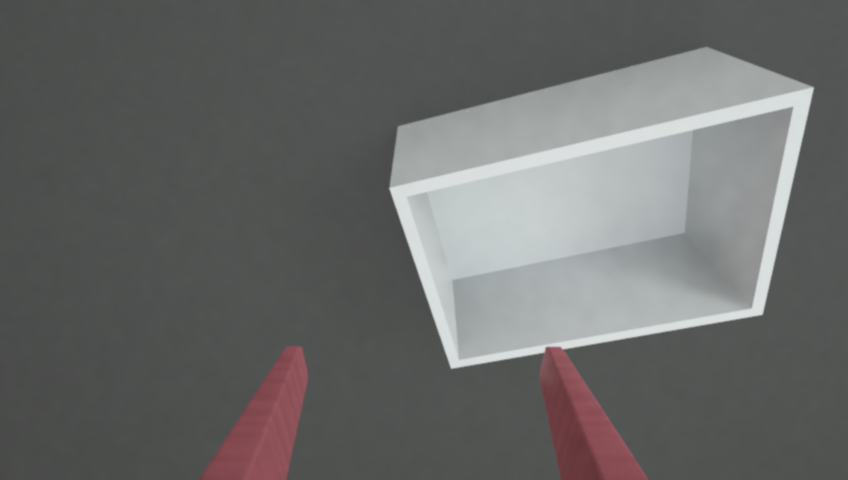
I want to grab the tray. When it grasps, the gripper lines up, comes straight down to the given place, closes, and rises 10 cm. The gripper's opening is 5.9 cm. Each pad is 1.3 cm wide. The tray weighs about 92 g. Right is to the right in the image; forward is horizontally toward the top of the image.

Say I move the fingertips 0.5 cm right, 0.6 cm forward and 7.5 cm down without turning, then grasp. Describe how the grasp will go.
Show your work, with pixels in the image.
Open fingertips: (360, 195) and (514, 195)
Their height above the table: 1.9 cm
Way in: clear.
The fingers overlap it by 3.3 cm from their tips.
Width at the pads: 0.8 cm
Once gripped, the pads press on it head-on.
Weight: about 92 g
Center of mass: (568, 208), 5.9 cm horizontally from the middle of where it's gripped
The pads can hold that.
Answer: It's held firmly, and lifts cleanly.

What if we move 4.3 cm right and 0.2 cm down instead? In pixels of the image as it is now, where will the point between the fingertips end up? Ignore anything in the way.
(593, 354)

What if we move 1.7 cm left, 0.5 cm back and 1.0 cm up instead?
(353, 407)

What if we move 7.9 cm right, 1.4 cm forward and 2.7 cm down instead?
(701, 251)

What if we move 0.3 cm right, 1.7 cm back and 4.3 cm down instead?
(433, 297)

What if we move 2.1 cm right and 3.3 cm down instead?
(492, 276)

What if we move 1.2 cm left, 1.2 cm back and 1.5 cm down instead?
(380, 348)

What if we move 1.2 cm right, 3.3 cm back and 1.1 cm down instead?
(460, 404)

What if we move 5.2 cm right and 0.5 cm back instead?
(628, 374)
